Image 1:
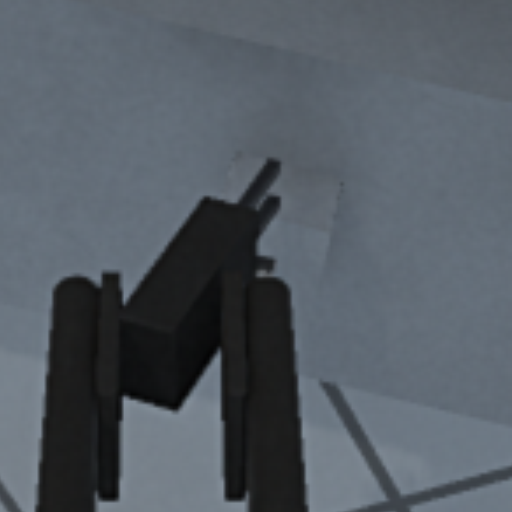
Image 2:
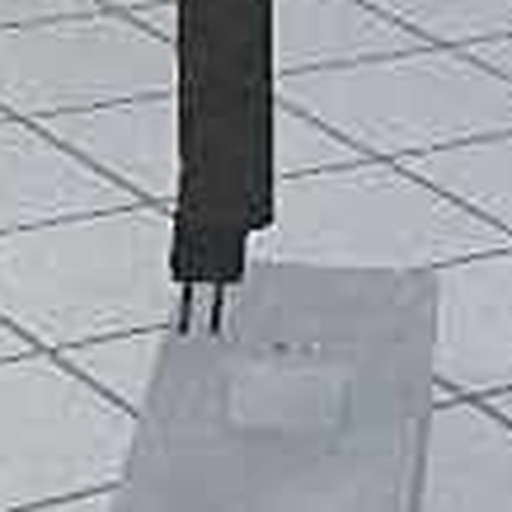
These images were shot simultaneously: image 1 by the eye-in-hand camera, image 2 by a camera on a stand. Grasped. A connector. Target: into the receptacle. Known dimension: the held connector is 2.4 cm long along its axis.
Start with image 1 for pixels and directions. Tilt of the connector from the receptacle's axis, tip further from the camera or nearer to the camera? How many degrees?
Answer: 6° nearer
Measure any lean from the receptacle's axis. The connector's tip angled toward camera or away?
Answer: toward
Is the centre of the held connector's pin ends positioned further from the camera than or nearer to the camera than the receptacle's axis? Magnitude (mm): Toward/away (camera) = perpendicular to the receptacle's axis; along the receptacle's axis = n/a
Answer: 10.9 mm nearer
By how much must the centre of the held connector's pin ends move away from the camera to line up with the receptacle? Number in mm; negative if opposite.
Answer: +10.9
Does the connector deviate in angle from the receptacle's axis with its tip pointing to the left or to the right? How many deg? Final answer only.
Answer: 13° right
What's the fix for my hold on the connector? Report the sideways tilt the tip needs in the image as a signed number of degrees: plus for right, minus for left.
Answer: -13°
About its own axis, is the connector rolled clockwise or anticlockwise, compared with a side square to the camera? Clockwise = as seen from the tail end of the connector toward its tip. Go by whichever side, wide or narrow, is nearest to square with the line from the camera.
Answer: Anticlockwise
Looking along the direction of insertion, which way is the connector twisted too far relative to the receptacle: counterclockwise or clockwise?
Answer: counterclockwise
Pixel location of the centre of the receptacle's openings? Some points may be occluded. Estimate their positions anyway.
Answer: [260, 282]
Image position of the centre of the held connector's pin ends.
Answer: [275, 182]
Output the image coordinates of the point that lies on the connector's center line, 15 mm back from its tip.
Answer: [197, 292]
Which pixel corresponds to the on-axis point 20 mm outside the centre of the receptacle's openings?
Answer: [220, 433]
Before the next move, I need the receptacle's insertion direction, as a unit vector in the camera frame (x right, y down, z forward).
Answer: [0.18, -0.59, 0.79]
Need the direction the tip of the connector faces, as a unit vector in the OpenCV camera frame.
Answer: [0.42, -0.59, 0.69]
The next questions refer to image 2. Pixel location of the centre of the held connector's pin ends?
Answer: [198, 331]
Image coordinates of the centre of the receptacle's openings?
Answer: [293, 346]
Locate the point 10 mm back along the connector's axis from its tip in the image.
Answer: [206, 262]
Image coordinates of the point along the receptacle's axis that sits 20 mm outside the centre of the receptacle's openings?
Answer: [299, 186]
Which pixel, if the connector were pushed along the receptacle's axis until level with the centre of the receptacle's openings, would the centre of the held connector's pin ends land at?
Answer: [197, 342]
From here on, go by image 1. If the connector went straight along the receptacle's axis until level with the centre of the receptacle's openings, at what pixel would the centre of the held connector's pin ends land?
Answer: [277, 172]
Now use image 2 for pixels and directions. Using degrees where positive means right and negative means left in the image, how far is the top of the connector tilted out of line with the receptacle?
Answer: 5°
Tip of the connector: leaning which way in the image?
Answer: Left
